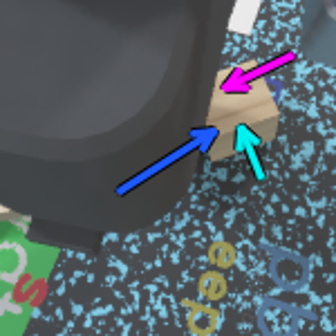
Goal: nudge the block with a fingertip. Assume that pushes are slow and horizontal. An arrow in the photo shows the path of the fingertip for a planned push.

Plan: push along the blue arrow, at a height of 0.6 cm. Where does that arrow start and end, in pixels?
From (120, 190) to (213, 131)

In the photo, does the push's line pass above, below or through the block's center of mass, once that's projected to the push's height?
Through it

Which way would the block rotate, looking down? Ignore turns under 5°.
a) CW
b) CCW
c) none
c
